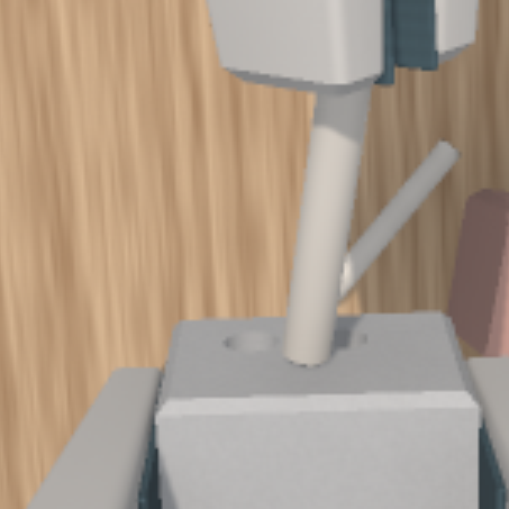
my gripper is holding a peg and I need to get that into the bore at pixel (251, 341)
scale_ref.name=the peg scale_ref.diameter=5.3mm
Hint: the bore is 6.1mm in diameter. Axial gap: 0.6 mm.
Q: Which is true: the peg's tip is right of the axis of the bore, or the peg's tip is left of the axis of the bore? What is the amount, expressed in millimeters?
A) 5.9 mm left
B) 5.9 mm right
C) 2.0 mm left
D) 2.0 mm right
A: B

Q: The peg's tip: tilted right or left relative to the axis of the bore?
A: left

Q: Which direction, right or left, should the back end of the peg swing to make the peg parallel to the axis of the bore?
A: left

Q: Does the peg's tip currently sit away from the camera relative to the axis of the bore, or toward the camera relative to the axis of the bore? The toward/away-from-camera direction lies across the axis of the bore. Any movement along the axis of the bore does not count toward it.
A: toward

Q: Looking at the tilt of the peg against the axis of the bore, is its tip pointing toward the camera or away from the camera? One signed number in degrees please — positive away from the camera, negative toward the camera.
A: 10

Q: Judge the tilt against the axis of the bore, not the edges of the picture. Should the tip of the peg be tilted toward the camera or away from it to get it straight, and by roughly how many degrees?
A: Toward the camera, 10°
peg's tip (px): [305, 355]
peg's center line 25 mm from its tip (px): [336, 142]
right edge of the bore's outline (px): [278, 340]
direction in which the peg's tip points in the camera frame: [-0.10, 0.87, 0.48]
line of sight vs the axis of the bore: 69°
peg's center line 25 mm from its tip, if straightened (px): [298, 127]
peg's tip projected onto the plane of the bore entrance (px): [305, 360]
